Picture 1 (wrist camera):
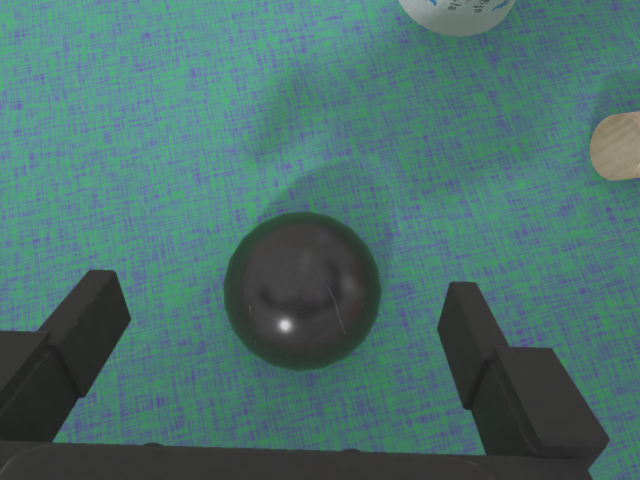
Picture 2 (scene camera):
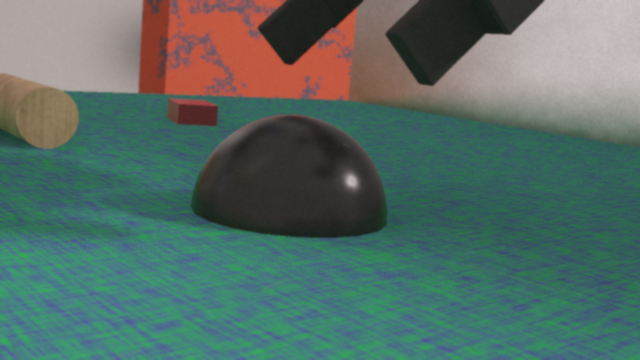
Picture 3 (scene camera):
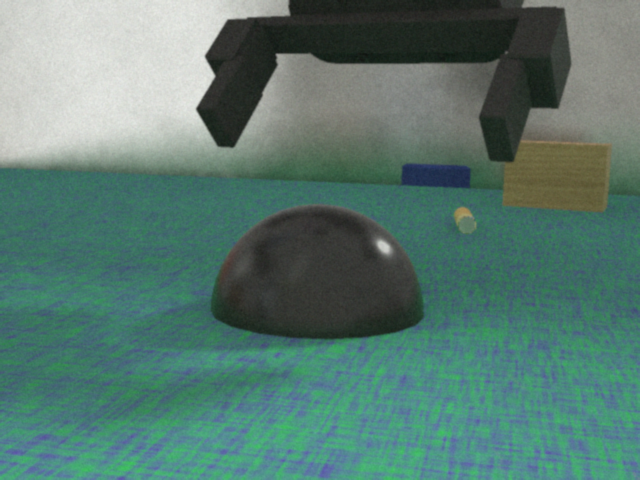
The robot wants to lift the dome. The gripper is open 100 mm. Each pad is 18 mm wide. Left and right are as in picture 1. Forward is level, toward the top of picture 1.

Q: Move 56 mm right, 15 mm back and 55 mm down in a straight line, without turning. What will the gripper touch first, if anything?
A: The dome
